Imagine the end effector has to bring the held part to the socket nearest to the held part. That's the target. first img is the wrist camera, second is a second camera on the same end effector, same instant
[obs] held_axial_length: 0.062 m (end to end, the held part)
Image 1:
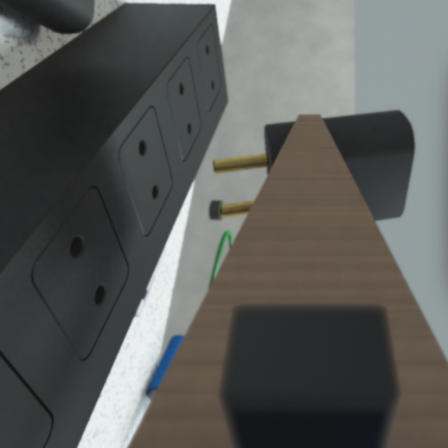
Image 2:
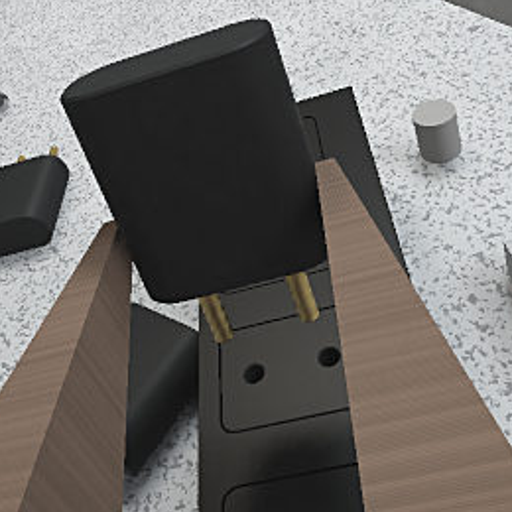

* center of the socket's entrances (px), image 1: [149, 170]
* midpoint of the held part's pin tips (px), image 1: [217, 190]
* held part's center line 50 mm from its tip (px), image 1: [364, 170]
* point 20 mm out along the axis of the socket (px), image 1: [207, 172]
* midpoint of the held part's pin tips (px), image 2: [267, 327]
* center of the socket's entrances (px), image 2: [290, 365]
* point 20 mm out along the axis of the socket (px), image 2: [266, 315]
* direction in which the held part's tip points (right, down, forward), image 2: [0.33, 0.87, 0.37]
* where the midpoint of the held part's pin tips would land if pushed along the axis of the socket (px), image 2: [298, 390]
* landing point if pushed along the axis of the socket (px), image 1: [142, 187]
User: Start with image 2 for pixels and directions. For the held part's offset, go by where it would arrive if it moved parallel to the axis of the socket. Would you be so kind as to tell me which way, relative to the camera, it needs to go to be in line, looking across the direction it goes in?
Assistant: Away from the camera
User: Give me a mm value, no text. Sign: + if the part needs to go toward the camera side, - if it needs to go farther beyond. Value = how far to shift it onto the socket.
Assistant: -7.3
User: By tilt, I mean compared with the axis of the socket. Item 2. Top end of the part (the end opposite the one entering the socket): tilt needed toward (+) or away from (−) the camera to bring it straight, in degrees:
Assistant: 14°
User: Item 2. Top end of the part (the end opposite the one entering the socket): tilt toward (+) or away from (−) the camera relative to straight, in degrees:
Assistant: -14°
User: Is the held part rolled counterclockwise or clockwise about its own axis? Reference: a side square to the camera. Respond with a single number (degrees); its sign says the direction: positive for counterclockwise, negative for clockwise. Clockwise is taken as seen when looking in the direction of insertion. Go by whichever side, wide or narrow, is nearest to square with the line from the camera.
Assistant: -13
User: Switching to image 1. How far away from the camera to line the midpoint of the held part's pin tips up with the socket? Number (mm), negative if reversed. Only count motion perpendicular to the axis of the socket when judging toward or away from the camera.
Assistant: 4.8
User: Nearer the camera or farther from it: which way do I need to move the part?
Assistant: Farther from it.
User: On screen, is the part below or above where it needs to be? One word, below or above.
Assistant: below
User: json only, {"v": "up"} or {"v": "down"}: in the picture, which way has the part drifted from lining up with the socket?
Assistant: {"v": "down"}
